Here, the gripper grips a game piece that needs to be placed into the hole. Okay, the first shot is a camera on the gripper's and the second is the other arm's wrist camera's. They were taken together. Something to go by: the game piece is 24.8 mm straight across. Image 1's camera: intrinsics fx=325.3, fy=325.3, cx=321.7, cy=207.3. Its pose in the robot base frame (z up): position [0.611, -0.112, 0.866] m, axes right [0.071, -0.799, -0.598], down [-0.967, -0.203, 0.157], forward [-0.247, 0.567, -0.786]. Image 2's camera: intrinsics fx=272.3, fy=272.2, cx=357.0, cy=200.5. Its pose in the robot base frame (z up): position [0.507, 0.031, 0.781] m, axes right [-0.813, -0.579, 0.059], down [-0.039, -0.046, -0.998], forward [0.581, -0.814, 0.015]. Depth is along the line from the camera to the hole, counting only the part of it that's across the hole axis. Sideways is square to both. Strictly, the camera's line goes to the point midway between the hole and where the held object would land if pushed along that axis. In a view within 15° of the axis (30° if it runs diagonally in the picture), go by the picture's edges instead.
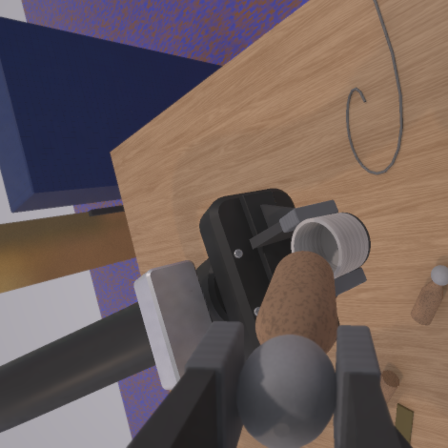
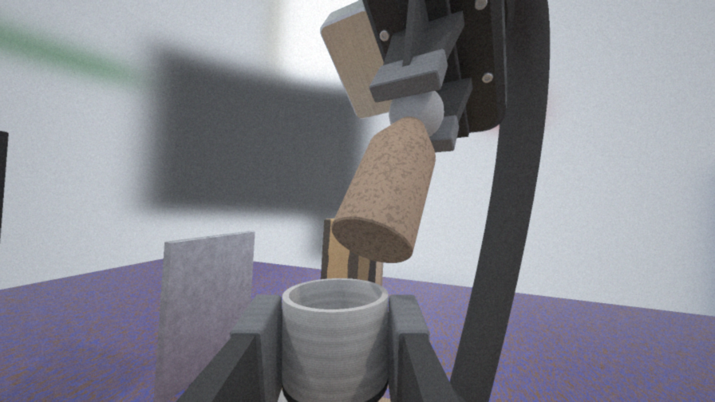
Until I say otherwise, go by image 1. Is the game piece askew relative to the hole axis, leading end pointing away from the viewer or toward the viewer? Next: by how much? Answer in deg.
34° away
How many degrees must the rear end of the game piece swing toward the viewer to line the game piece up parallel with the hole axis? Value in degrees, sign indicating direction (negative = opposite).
-34
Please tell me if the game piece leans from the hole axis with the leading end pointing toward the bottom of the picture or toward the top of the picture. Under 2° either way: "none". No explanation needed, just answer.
up
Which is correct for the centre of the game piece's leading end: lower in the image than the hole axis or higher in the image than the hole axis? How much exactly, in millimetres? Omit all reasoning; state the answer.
9.8 mm lower
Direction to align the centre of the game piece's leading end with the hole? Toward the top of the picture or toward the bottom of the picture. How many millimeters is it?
9.8 mm up
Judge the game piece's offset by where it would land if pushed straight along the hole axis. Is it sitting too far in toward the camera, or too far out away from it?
Too far in toward the camera
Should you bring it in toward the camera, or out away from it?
Out away from it
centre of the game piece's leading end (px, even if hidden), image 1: [303, 279]
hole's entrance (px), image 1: [315, 250]
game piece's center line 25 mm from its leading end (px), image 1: [299, 308]
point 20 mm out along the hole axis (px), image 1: [283, 261]
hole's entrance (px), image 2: [336, 292]
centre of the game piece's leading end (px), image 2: [370, 243]
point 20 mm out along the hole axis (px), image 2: [336, 222]
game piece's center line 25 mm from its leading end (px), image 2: [392, 179]
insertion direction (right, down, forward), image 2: [0.00, 1.00, -0.02]
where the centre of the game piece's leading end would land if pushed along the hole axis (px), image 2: [370, 291]
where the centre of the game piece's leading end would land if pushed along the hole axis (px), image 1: [324, 270]
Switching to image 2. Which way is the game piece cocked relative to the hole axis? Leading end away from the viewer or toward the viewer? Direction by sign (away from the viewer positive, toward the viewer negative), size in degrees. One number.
-33
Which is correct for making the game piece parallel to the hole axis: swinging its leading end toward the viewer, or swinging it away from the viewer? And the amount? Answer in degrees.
33° away
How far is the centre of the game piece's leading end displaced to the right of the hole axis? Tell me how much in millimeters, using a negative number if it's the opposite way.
+9.8
